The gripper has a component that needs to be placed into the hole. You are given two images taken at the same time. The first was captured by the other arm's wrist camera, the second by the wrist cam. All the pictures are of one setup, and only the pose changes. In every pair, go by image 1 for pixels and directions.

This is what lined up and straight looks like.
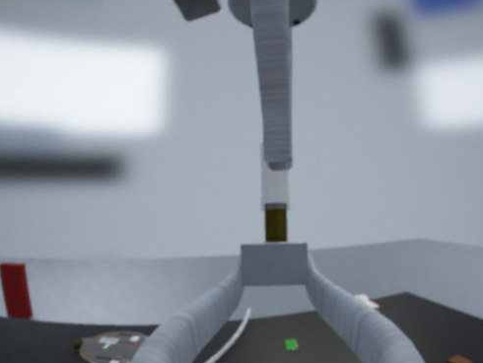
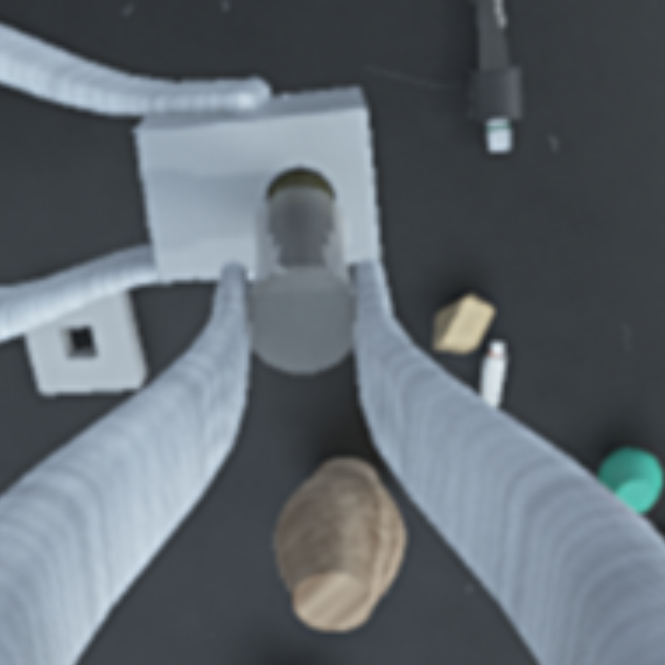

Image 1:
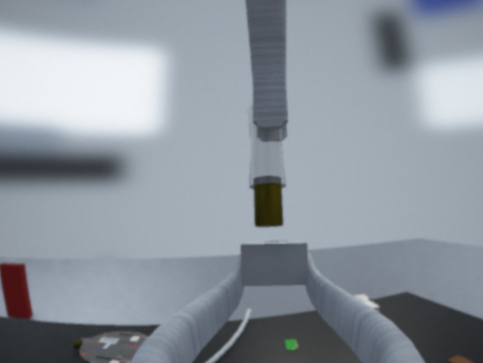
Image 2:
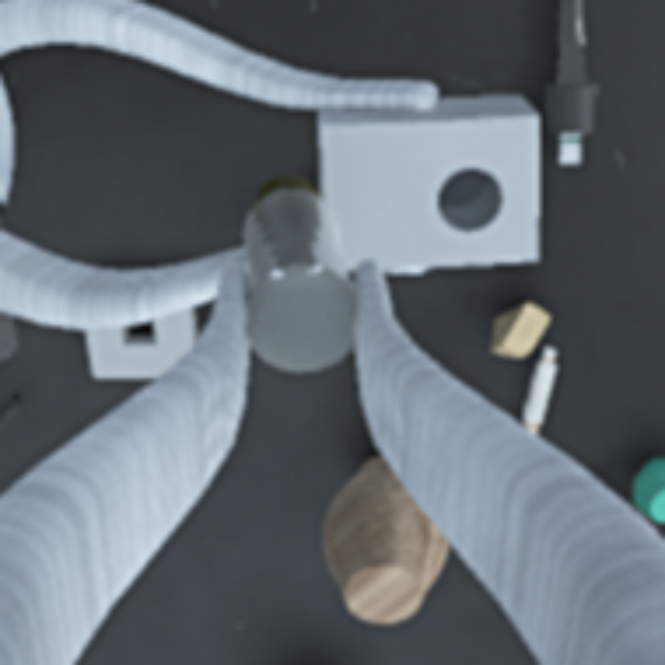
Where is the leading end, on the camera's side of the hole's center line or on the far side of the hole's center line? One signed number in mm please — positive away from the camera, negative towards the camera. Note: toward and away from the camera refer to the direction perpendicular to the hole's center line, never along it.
-31
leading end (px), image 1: (269, 226)
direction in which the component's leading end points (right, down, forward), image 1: [0.03, 0.99, -0.14]
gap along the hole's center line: 7 mm

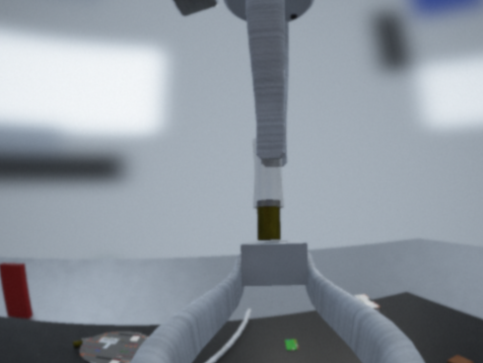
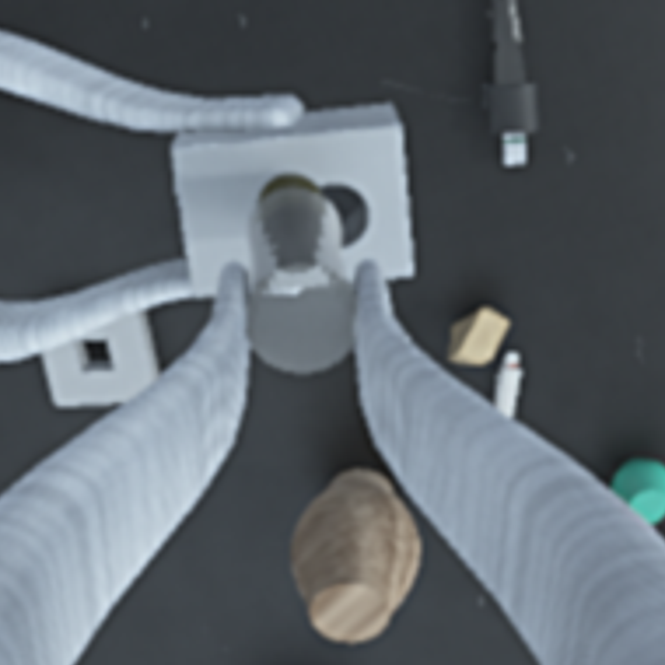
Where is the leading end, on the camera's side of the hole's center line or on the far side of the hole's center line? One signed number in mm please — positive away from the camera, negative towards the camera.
-7
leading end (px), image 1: (269, 240)
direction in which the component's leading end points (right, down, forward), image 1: [0.02, 0.99, -0.13]
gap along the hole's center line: 1 mm

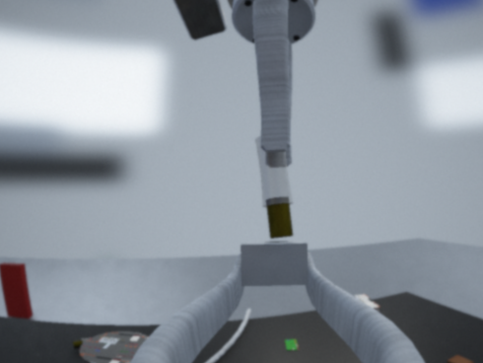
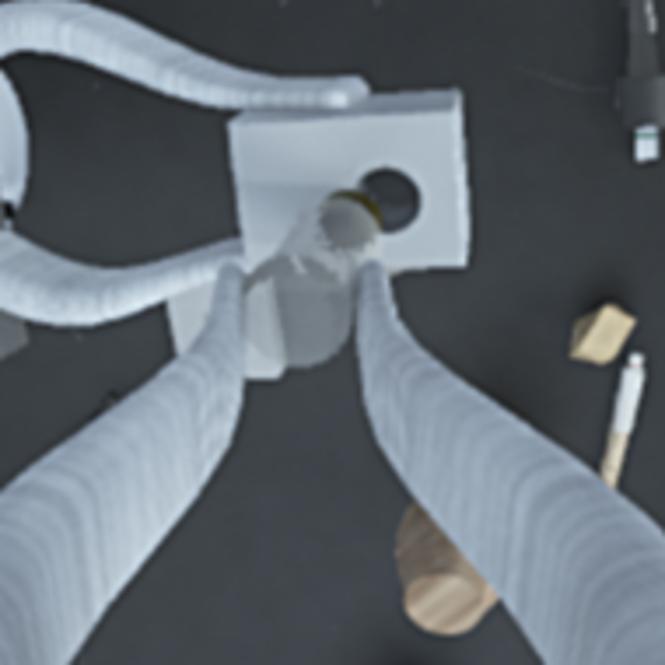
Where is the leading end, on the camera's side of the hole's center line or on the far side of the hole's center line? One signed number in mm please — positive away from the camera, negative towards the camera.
-6
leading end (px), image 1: (281, 237)
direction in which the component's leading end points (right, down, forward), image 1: [0.11, 0.99, -0.11]
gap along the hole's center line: 2 mm
